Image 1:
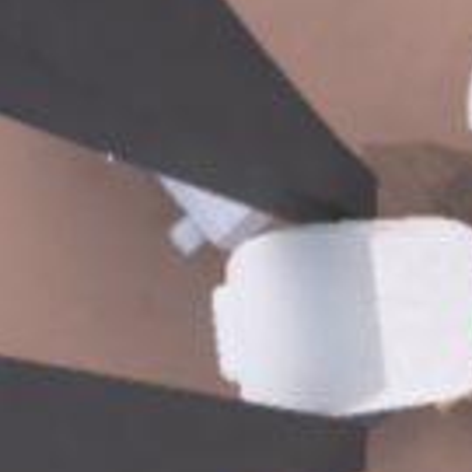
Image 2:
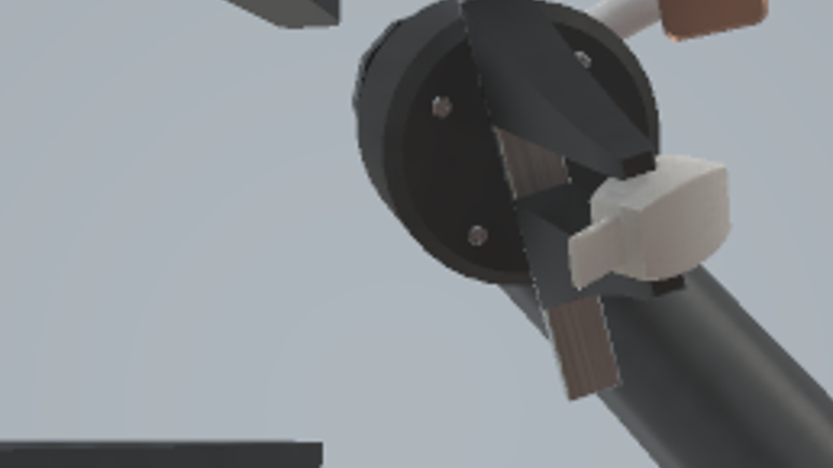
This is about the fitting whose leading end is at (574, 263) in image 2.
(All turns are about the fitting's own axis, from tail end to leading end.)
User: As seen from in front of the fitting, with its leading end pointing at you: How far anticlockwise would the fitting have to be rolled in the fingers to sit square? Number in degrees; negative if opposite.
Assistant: +11
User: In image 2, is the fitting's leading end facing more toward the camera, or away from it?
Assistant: toward
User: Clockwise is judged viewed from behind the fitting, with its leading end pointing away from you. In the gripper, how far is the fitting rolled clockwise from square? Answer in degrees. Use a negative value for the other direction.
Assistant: -11
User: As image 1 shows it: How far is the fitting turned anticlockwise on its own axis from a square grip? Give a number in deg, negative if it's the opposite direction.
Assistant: +11
